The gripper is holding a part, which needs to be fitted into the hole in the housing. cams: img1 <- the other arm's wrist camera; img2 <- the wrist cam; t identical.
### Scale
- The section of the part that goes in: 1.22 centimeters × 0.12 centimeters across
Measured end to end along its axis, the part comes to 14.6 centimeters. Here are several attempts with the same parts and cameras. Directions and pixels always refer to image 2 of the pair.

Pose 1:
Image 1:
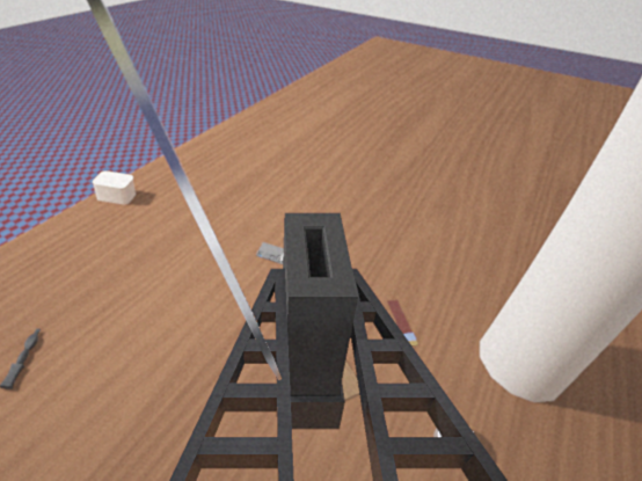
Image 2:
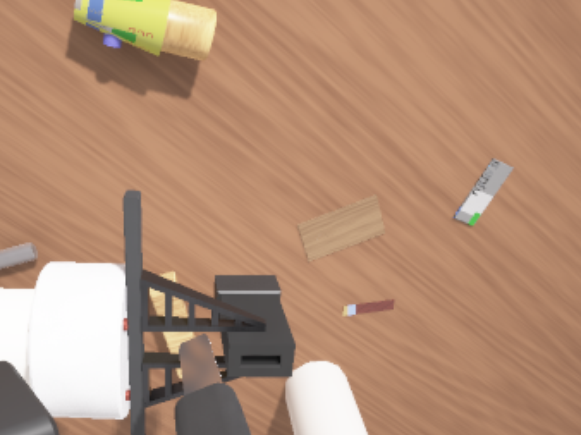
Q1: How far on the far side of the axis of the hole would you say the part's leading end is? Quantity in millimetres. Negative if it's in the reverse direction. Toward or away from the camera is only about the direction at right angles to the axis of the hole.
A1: -17

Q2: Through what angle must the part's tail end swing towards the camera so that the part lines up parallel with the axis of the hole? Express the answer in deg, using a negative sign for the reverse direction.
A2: -15
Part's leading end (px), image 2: [192, 339]
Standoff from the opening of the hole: 3 mm

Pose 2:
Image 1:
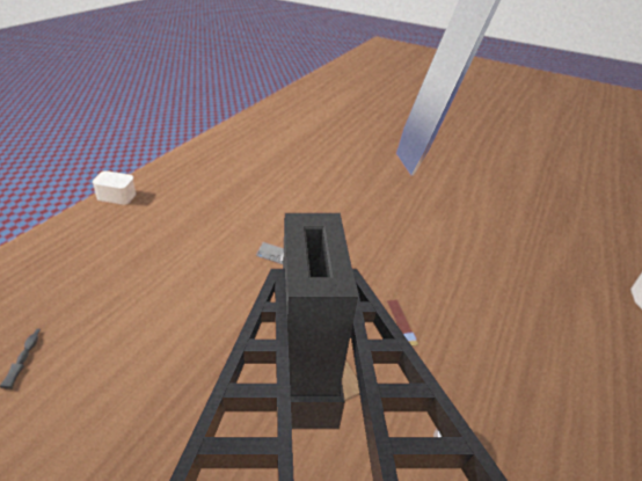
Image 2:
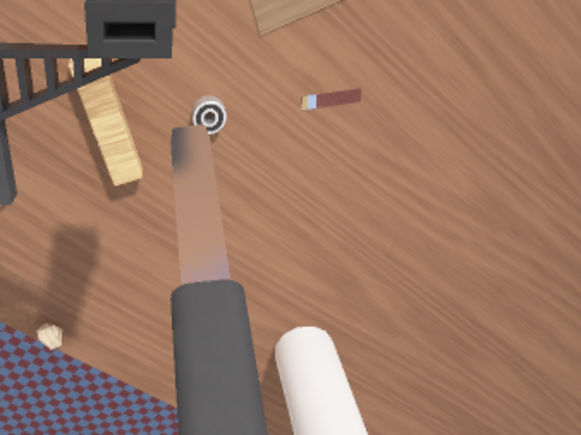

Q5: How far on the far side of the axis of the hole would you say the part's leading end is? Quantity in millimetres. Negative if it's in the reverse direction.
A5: 24

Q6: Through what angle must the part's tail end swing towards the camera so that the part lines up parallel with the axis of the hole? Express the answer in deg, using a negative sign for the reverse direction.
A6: 12
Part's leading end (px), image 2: [188, 127]
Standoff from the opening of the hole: 13 mm

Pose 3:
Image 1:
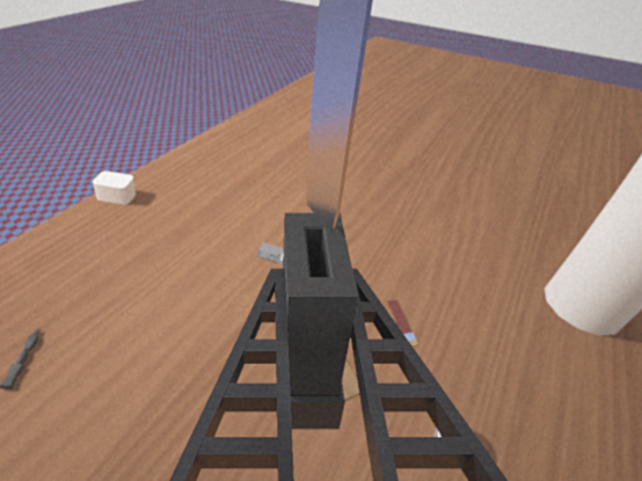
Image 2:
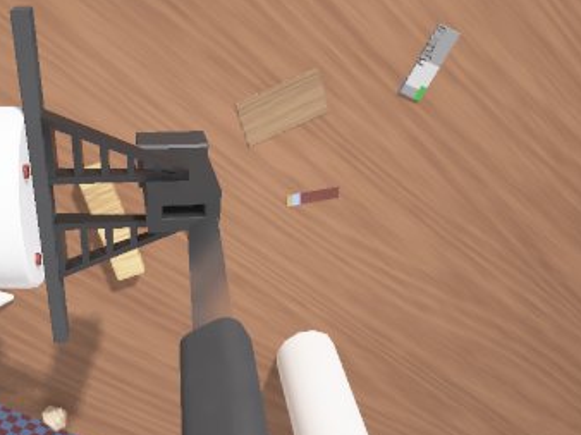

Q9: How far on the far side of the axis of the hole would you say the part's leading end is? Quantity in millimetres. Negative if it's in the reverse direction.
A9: 3

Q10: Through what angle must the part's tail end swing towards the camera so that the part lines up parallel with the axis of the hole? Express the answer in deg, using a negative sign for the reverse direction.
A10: -1
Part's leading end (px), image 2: [202, 220]
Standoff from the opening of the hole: 5 mm
